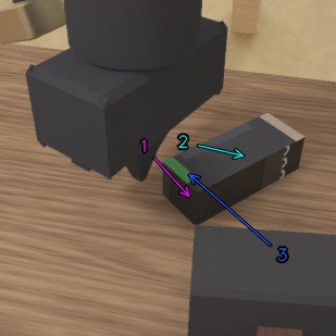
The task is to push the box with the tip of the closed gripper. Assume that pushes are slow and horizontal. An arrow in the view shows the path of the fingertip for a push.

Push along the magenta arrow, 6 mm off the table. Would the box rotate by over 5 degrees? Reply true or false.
true
